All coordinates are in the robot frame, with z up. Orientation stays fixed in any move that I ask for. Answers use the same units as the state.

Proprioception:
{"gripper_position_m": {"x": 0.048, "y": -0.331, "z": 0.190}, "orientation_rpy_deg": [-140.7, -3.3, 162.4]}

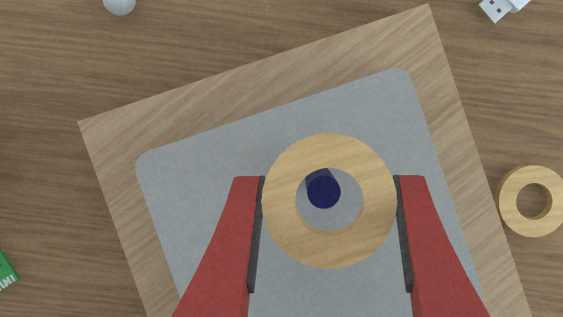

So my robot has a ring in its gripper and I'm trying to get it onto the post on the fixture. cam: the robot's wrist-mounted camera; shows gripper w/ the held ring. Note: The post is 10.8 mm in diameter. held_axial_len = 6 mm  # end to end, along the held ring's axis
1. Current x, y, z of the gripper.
{"x": 0.048, "y": -0.331, "z": 0.190}
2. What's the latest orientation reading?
[-140.7, -3.3, 162.4]
